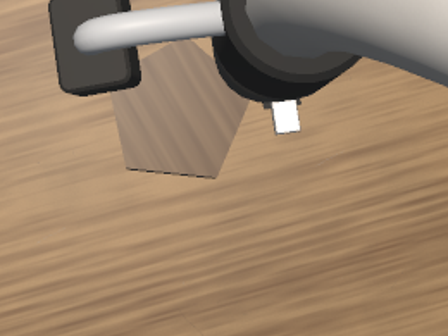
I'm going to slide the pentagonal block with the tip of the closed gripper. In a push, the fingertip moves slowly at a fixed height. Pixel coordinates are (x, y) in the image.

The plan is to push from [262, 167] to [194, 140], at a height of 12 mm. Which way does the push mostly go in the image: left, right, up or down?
left

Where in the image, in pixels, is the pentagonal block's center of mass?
[176, 112]

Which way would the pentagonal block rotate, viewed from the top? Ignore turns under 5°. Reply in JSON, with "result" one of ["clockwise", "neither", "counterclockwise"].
{"result": "clockwise"}
